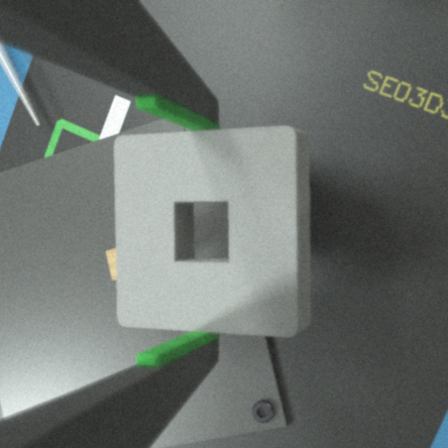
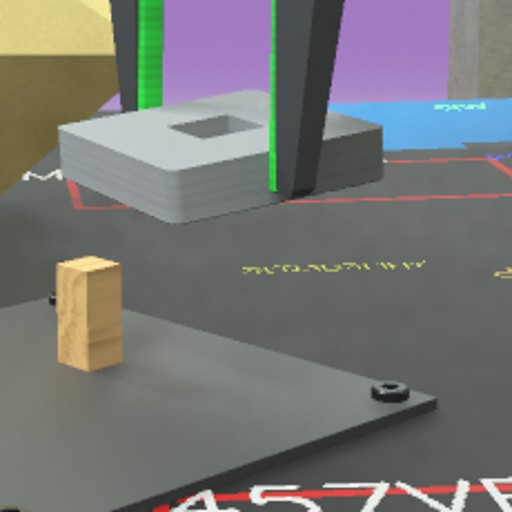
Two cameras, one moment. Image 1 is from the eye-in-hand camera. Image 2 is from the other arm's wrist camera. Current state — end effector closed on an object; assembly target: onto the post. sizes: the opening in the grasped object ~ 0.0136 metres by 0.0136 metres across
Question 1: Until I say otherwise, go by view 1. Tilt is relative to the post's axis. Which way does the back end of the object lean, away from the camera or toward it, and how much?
Away from the camera, 4.6 degrees.
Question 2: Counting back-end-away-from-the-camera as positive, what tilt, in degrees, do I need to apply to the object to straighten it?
-4.6 degrees
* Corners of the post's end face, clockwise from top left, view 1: [105, 251], [131, 244], [138, 273], [112, 280]
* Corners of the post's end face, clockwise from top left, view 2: [56, 263], [90, 256], [120, 263], [86, 271]
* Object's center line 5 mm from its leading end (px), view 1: [210, 231]
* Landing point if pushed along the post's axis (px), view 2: [218, 233]
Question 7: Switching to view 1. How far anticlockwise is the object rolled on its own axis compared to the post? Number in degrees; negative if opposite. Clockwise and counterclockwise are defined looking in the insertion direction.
-14.3
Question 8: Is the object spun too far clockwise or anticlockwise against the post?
clockwise
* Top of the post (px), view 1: [122, 262]
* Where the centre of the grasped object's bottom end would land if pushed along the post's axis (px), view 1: [234, 230]
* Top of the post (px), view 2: [88, 263]
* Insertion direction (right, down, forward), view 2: [0.03, 0.98, 0.20]
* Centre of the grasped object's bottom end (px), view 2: [218, 177]
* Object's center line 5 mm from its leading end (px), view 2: [216, 151]
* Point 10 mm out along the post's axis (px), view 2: [87, 208]
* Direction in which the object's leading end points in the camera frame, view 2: [0.08, 0.96, 0.26]
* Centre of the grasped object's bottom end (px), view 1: [219, 230]
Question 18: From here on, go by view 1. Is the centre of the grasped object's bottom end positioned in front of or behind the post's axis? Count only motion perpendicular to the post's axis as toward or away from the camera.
In front
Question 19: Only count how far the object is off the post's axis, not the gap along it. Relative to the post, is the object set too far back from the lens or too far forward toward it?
Too far forward toward the lens, 32.5 mm.
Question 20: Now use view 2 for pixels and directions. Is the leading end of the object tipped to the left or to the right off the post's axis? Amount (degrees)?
Right, 3.1°
